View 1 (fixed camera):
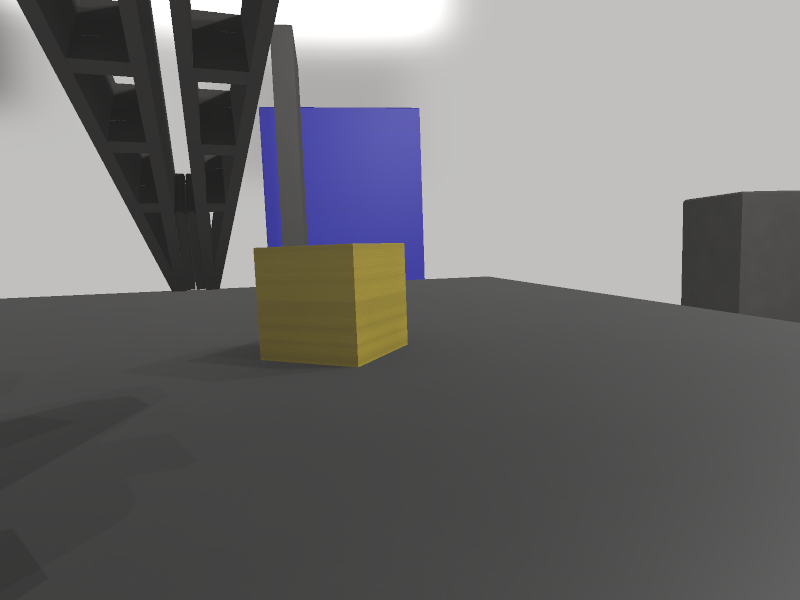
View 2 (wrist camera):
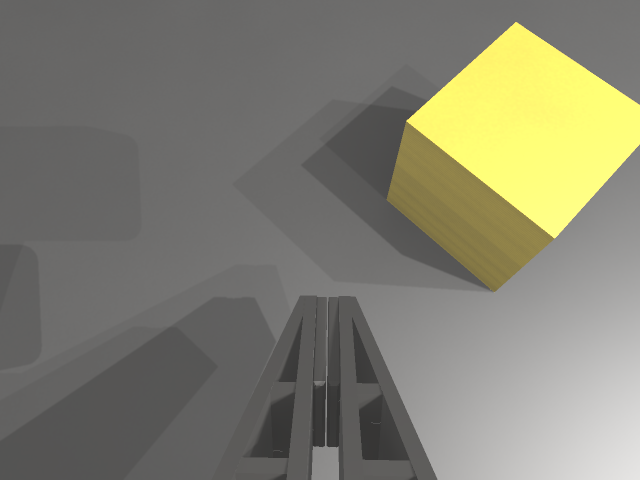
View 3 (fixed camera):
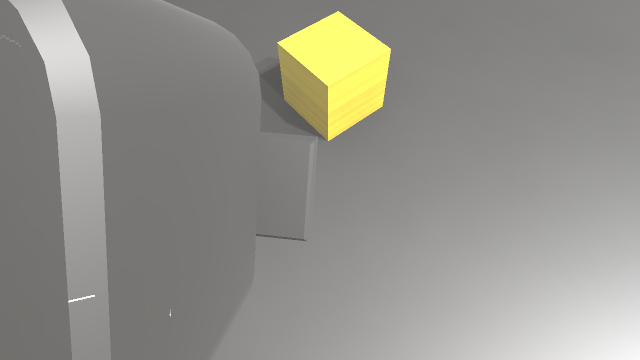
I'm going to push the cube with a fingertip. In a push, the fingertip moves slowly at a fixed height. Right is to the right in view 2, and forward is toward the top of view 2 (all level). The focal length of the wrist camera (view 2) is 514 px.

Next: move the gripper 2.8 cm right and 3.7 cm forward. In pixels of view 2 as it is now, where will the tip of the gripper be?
(461, 148)

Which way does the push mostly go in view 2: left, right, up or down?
up

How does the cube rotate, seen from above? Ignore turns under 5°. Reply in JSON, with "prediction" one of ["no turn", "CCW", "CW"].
{"prediction": "CW"}

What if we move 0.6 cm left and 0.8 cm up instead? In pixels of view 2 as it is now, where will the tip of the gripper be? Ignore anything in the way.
(292, 315)

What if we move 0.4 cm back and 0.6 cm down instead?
(327, 352)
